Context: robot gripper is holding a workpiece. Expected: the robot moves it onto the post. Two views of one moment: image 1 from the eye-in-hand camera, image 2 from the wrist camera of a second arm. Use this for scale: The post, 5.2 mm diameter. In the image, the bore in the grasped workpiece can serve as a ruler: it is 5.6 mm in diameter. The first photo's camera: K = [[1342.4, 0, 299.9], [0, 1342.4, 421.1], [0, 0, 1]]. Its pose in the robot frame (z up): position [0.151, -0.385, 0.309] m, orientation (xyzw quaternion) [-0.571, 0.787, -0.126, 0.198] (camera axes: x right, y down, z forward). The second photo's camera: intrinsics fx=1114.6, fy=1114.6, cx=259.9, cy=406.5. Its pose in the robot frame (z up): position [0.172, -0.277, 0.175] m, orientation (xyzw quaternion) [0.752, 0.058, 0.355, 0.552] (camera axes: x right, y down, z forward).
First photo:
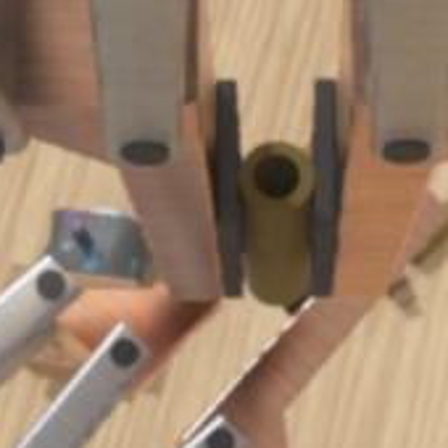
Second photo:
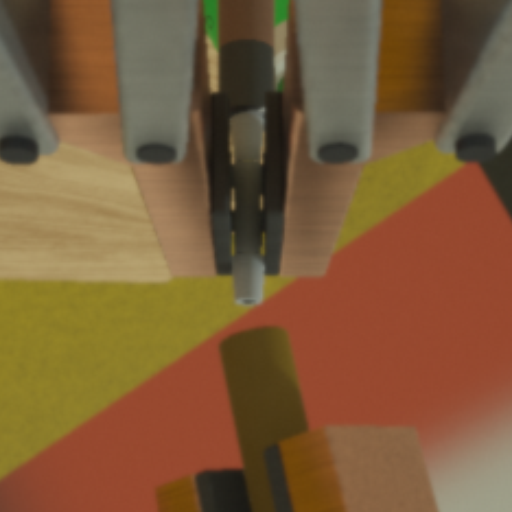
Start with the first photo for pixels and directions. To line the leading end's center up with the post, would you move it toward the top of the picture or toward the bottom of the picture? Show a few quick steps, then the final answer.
Leading end at [277, 278], post at [389, 167]
Gap along the axis ≈ 12.0 mm
Pushed straight on, it lands at [263, 296]
Its miss has a component of 135.7 px toward the bottom of the picture
Scale that way ≈ 6.32 px/mm
Offset = 135.7 / 6.32 = 21.5 mm
So: Up
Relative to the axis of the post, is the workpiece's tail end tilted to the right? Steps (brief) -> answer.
Leading end at [277, 278]
30 mm back along its center line: [276, 198]
If it were straight, that would be at [322, 220]
The difference has a component of 44.8 px to the left
At about 8.12 px/mm, that's 44.8 / 8.12 = 5.5 mm
Its tail end leans asin(5.5 / 30) = 11° that way, so its leading end points to the right
So: No
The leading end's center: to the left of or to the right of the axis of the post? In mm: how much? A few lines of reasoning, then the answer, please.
Leading end at [277, 278], post at [389, 167]
Gap along the axis ≈ 12.0 mm
Pushed straight on, it lands at [263, 296]
Its miss has a component of 127.4 px to the left
Scale that way ≈ 6.35 px/mm
Offset = 127.4 / 6.35 = 20.1 mm
So: Left, 20.1 mm
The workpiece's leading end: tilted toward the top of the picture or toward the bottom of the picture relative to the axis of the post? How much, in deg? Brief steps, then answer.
Leading end at [277, 278]
30 mm back along its center line: [276, 198]
If it were straight, that would be at [322, 220]
The difference has a component of 20.9 px toward the top of the picture
At about 8.03 px/mm, that's 20.9 / 8.03 = 2.6 mm
Its tail end leans asin(2.6 / 30) = 5° that way, so its leading end points toward the bottom of the picture
So: Down, 5°
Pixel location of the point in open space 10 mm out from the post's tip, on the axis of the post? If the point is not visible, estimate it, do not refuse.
[407, 147]
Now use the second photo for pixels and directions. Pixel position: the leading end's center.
[252, 337]
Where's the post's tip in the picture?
[248, 301]
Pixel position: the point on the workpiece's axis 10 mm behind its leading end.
[269, 414]
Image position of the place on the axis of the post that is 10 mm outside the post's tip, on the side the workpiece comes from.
[248, 366]
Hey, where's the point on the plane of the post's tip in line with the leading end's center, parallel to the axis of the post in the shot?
[251, 244]
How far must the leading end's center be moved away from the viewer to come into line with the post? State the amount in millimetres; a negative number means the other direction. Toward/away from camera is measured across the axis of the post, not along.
29.4
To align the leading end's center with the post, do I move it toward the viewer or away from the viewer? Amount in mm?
Away, 29.4 mm
